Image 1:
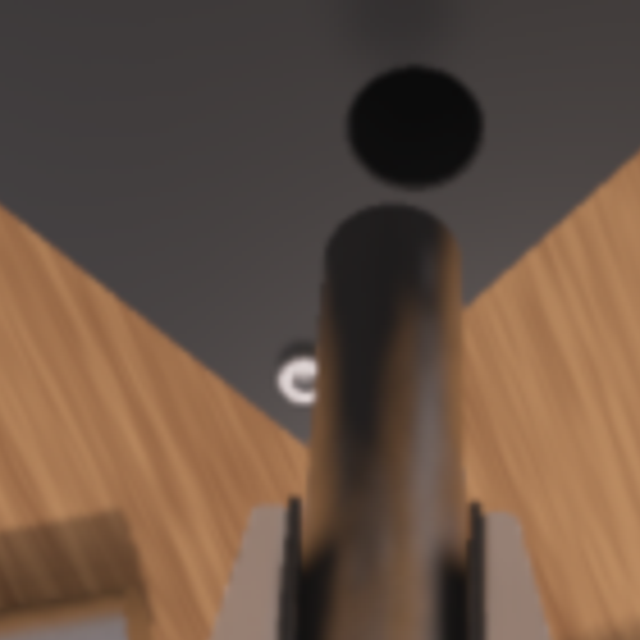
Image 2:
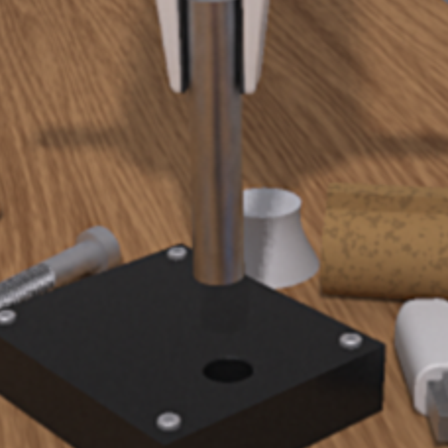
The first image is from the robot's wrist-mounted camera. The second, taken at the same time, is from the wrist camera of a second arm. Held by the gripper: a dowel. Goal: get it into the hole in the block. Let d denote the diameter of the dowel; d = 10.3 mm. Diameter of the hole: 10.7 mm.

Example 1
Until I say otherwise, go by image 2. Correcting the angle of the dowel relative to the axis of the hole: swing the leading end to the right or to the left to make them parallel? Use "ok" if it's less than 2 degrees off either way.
ok
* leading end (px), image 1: (392, 265)
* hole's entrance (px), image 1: (414, 128)
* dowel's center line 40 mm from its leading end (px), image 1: (383, 578)
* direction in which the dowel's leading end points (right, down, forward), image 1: [0.05, -0.51, 0.86]
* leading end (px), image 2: (219, 274)
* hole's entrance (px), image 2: (228, 369)
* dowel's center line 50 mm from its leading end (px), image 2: (213, 29)
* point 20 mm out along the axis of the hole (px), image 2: (226, 285)
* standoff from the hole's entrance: 22.5 mm
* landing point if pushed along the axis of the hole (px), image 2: (221, 369)
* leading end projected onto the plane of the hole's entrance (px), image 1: (396, 130)
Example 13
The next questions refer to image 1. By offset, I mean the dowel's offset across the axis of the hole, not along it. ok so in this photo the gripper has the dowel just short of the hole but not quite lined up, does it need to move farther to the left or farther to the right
farther to the right
